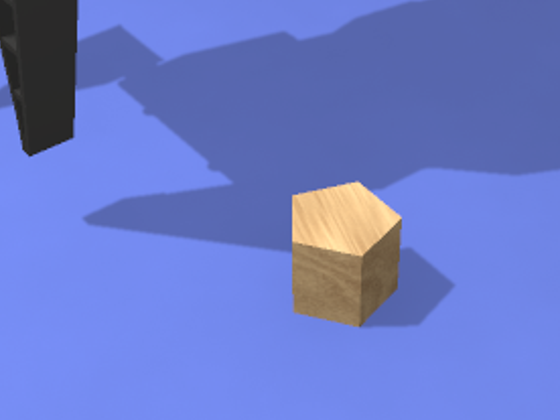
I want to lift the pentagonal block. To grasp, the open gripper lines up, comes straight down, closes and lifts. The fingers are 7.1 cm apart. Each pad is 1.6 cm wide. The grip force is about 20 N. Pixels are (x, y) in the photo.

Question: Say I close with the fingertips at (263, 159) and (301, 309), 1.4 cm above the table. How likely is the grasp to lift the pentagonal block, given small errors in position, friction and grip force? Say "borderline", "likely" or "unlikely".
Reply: borderline
